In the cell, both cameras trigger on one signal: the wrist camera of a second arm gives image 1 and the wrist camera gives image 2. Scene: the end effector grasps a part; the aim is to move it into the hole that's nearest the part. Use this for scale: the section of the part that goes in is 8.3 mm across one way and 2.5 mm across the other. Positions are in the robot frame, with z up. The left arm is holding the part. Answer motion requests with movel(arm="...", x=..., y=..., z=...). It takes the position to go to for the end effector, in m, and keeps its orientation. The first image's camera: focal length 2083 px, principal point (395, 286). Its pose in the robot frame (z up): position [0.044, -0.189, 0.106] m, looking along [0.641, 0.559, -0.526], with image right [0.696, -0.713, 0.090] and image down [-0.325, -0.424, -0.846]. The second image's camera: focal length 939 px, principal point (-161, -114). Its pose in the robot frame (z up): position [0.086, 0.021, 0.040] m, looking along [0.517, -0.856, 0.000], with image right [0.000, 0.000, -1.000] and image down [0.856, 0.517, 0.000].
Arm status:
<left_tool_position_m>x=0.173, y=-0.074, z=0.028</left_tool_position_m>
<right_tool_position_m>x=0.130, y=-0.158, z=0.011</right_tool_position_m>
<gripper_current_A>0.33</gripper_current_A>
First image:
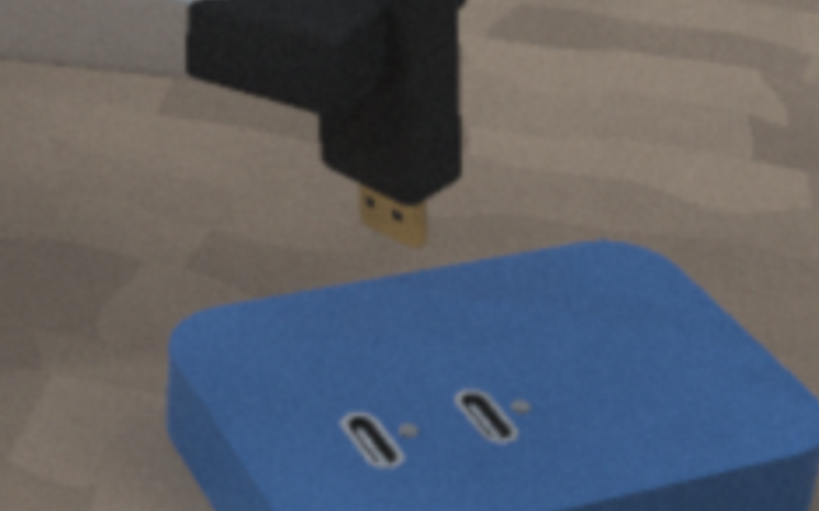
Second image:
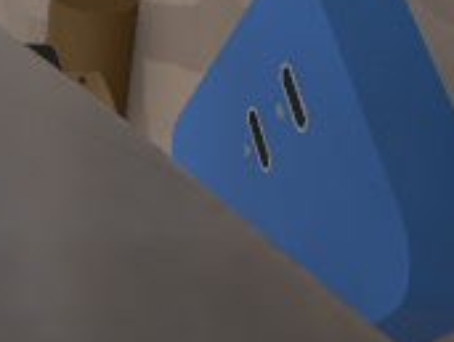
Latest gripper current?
0.33 A
